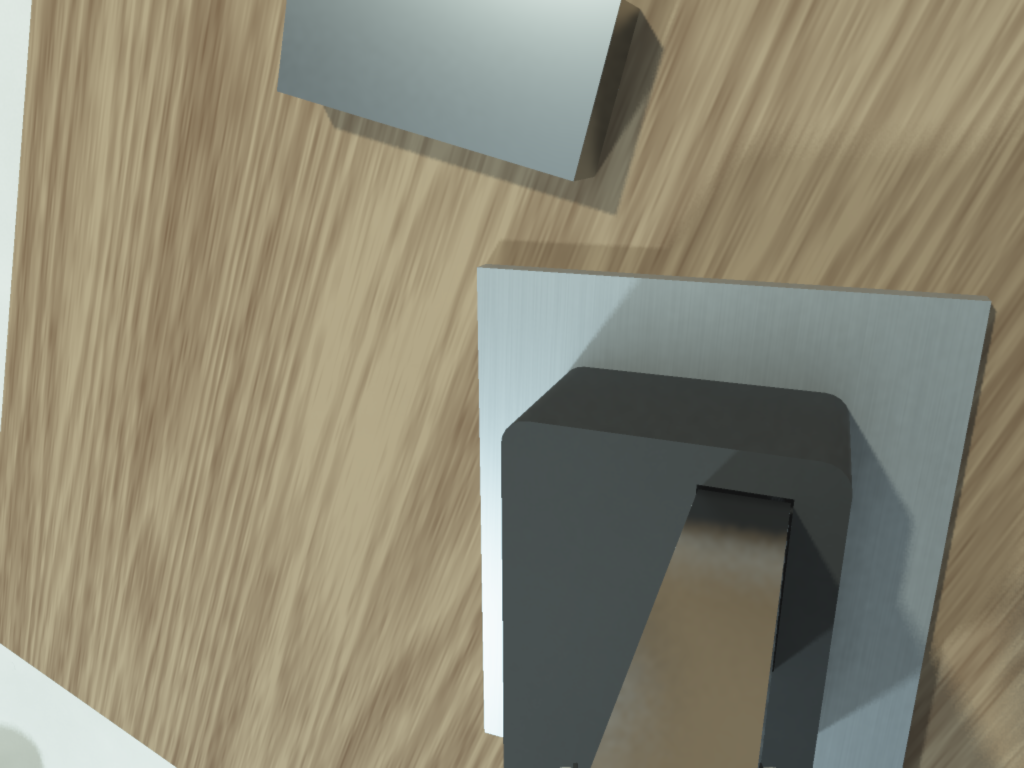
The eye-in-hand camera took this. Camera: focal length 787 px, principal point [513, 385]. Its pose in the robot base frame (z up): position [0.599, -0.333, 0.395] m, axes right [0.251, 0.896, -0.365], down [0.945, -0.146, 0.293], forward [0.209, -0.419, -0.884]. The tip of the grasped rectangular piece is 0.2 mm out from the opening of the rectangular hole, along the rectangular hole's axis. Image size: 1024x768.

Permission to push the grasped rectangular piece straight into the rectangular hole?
Yes. It's lined up and straight, so guide it straight in.

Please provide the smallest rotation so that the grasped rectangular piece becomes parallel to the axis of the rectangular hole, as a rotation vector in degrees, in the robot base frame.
[0, 0, 0]

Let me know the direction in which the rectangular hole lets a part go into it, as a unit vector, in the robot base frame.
[0.00, 0.00, -1.00]

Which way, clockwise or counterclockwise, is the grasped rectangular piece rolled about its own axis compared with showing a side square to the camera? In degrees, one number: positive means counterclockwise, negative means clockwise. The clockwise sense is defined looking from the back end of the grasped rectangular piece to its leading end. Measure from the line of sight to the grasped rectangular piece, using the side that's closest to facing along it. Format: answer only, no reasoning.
6

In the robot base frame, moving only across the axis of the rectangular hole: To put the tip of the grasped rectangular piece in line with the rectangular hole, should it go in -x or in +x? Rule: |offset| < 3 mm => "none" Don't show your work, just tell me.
none
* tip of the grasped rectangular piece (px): [735, 582]
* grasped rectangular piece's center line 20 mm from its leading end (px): [721, 644]
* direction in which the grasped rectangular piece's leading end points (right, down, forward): [0.37, -0.29, 0.88]
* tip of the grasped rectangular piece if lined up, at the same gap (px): [735, 580]
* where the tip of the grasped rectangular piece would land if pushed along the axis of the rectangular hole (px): [735, 581]
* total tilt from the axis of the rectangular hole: 0°
